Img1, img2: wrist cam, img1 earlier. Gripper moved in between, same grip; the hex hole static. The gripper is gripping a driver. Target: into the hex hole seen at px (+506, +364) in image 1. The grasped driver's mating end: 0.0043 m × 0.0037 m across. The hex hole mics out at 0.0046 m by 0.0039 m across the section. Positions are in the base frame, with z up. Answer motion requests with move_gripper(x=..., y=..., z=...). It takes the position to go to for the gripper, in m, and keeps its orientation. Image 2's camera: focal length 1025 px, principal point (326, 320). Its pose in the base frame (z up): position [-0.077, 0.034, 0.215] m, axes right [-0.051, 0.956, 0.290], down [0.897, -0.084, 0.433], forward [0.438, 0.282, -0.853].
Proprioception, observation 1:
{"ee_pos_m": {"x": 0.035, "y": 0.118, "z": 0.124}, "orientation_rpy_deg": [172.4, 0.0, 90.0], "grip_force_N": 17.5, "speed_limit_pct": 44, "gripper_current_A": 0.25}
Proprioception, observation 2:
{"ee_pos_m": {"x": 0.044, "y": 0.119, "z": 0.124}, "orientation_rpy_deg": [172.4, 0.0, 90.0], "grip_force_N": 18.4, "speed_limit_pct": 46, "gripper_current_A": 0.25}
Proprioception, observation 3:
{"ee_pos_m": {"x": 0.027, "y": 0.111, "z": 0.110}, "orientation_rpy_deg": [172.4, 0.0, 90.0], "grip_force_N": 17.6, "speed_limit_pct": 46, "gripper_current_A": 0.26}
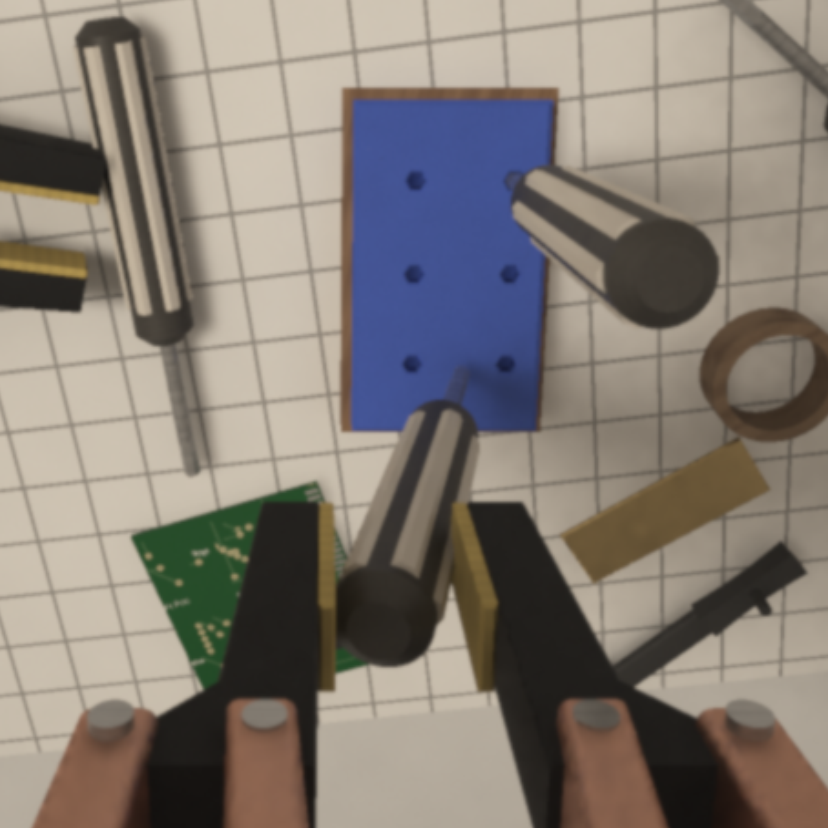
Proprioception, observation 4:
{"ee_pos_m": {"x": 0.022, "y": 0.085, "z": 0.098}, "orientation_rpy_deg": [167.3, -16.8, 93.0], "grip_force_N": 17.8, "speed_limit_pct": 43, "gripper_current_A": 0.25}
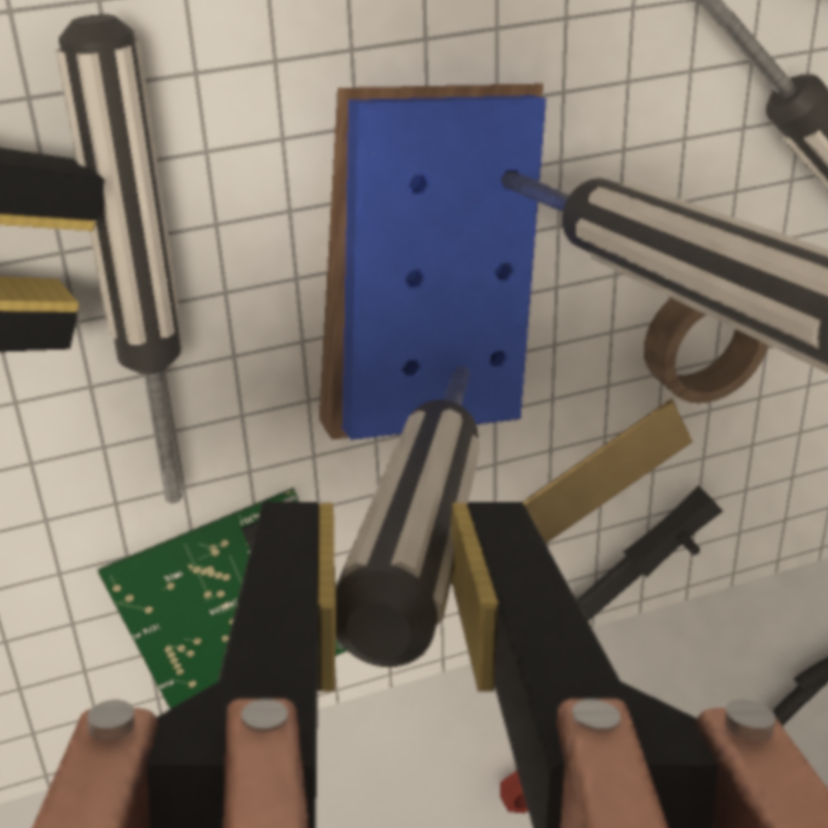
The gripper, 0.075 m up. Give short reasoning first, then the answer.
Now at {"x": 0.022, "y": 0.085, "z": 0.098}
Move by {"x": 0.000, "y": 0.000, "z": 0.075}
x: 0.022 + 0.000 = 0.022
y: 0.085 + 0.000 = 0.085
z: 0.098 + 0.075 = 0.173
Answer: move_gripper(x=0.022, y=0.085, z=0.173)
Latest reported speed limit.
43%
